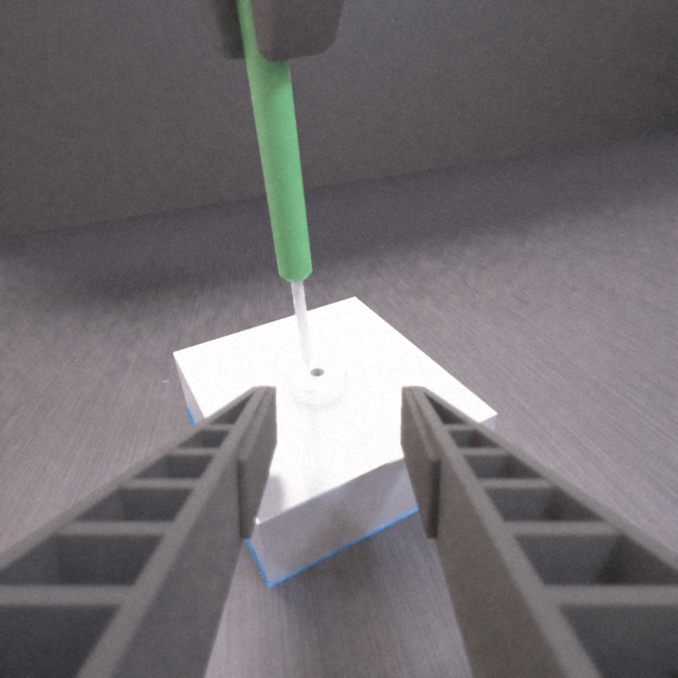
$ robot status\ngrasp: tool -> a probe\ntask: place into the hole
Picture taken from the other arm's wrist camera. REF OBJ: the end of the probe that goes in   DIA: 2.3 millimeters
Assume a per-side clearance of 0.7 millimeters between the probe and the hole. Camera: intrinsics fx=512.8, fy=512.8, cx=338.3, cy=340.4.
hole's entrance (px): (317, 372)
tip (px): (308, 370)
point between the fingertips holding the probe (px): (275, 56)
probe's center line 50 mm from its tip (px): (277, 137)
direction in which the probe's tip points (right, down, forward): [0.07, 0.80, 0.59]
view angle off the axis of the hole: 52.5 degrees
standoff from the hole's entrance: 0.003 m
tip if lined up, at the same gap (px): (316, 363)
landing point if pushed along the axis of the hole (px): (309, 379)
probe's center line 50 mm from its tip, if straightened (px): (288, 134)
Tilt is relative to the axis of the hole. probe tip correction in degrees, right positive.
-2.0
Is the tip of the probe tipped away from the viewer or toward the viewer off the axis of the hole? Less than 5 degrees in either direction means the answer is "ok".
ok
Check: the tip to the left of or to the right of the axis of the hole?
left
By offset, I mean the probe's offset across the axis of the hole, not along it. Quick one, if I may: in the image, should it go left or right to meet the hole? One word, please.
right
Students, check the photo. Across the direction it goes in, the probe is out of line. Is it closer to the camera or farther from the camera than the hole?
Closer
